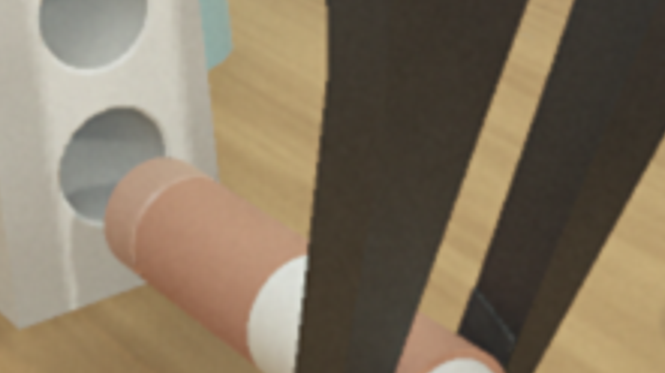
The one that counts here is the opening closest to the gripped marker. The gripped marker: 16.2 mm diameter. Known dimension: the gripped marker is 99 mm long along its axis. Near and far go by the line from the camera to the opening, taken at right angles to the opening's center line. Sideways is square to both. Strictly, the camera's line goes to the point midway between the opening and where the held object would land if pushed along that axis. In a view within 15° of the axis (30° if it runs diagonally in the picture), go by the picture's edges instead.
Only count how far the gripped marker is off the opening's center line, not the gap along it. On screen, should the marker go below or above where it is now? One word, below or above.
above
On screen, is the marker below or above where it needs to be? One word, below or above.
below
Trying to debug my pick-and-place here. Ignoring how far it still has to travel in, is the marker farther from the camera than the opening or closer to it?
Farther
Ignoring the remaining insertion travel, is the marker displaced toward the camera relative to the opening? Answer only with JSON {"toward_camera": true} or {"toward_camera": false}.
{"toward_camera": false}
